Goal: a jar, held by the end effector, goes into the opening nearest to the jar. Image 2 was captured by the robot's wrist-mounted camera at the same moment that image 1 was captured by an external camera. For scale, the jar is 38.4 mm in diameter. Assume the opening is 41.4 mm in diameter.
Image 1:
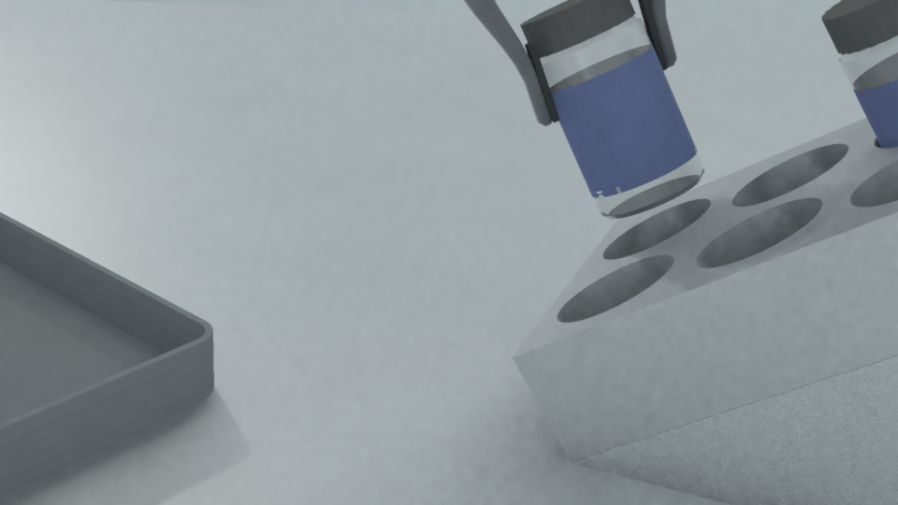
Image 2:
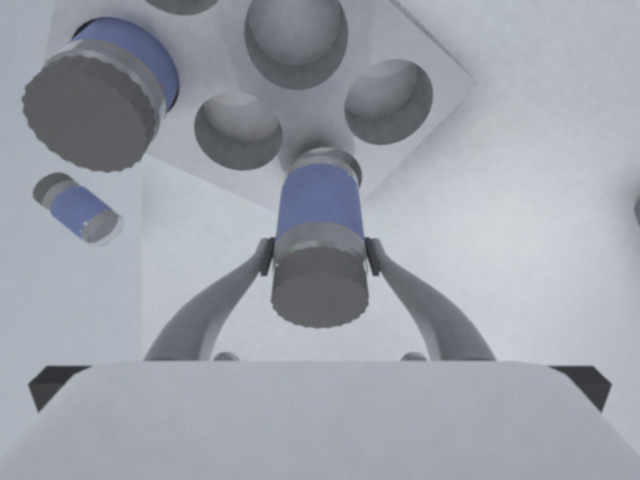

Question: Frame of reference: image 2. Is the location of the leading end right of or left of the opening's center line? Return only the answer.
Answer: left
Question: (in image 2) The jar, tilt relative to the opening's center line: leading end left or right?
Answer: right
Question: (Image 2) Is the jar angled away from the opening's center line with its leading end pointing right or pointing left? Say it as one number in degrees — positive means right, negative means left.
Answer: 4
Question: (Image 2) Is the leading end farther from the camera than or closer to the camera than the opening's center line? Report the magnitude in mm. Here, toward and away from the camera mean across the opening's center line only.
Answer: closer, 6 mm
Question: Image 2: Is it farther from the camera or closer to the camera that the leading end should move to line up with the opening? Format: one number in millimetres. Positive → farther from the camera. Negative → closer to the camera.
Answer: 6
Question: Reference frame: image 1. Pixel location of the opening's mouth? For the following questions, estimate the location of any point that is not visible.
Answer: [656, 228]
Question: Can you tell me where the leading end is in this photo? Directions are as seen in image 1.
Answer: [654, 196]
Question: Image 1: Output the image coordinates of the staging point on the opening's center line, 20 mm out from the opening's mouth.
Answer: [629, 178]
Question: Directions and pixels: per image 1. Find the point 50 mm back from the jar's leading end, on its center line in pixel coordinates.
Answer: [595, 61]
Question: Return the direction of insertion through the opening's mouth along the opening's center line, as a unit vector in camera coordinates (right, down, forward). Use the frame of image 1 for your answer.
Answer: [0.48, 0.86, 0.18]
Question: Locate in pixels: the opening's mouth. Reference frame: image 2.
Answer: [324, 180]
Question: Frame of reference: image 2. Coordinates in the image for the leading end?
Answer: [319, 185]
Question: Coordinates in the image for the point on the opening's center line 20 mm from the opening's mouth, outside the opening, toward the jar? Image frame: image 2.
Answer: [327, 204]
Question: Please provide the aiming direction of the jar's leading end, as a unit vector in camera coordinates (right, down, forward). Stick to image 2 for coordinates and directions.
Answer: [0.00, -0.72, 0.70]
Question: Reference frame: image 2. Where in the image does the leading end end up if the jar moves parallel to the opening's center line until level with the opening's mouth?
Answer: [318, 172]
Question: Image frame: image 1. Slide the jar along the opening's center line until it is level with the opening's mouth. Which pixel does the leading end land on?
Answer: [669, 225]
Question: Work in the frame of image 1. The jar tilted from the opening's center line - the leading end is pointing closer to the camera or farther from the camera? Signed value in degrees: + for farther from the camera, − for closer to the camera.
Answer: -1
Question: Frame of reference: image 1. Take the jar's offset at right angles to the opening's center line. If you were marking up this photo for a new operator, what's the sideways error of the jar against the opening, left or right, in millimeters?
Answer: Right, 4 mm
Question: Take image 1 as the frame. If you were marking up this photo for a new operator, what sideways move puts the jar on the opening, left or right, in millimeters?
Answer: Left, 4 mm
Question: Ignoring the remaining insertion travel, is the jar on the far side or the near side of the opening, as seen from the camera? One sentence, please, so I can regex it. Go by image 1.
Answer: It is on the near side.
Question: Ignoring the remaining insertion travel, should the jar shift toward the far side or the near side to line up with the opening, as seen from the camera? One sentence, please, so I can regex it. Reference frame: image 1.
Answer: It should shift toward the far side.
